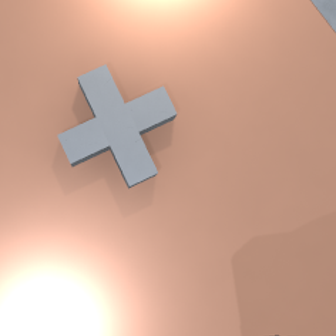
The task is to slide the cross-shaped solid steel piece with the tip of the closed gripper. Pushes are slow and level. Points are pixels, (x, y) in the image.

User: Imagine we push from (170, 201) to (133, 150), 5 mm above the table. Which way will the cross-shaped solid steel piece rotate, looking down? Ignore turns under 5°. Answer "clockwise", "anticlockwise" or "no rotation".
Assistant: no rotation
